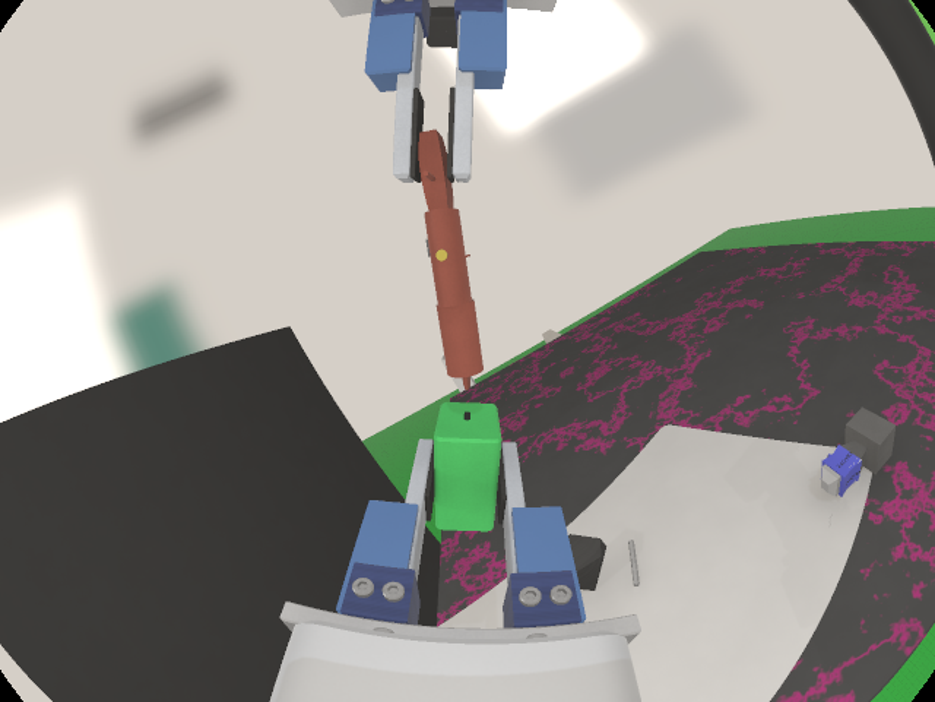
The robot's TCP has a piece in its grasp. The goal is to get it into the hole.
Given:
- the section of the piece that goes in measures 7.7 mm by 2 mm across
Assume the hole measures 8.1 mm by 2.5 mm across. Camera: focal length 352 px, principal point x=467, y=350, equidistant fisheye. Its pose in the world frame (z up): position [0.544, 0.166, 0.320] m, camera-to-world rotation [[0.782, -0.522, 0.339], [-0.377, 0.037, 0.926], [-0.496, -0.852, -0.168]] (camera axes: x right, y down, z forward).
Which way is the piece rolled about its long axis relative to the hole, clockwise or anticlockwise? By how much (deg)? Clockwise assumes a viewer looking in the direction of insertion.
Unclear from this view: somewhere between 38 degrees clockwise and 3 degrees clockwise. A closer look or another angle would help.

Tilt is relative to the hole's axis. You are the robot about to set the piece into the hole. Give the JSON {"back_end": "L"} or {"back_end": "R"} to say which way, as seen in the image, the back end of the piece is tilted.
{"back_end": "L"}

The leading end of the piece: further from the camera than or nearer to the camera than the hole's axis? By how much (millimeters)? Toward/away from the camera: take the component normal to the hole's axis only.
0.1 mm further

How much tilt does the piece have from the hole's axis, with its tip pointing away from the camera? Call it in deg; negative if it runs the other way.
0

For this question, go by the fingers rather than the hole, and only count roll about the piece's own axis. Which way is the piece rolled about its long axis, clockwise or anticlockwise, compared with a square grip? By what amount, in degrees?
Unclear from this view: probably between 37 degrees clockwise and 2 degrees clockwise. A closer look or another angle would help.

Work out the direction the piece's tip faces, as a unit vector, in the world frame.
[-0.30, 0.22, -0.93]

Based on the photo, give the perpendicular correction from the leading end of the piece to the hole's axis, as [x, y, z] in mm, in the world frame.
[0.0, -0.1, 0.0]

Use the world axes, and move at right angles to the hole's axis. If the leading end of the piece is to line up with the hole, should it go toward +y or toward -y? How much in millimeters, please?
0.1 mm -y

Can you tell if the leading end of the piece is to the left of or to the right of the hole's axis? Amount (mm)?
0.1 mm left

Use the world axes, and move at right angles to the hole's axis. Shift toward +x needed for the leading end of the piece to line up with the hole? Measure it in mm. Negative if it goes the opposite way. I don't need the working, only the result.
0.0

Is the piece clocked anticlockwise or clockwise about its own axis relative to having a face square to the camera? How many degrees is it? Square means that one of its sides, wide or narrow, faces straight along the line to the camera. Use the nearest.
Hard to tell from this view: probably between 42 degrees clockwise and 7 degrees clockwise. I'd look again from closer, or from another side.

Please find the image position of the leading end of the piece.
x=467, y=387

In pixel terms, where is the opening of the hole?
x=467, y=415

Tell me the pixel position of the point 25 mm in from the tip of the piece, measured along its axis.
x=458, y=324

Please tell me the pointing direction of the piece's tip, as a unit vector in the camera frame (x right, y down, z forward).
[0.14, 0.96, 0.26]

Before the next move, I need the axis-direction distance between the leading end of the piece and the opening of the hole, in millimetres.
12.2

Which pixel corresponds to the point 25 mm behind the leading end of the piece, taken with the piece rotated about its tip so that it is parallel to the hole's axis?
x=470, y=324

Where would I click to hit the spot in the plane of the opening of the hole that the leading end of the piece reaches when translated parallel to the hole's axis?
x=467, y=415
